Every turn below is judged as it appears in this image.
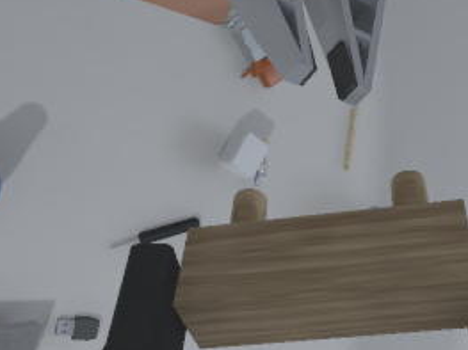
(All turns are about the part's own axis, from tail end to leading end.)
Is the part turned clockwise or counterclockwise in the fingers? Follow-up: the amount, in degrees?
Counterclockwise, 9°

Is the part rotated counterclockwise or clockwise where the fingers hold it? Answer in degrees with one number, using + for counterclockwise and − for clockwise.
9
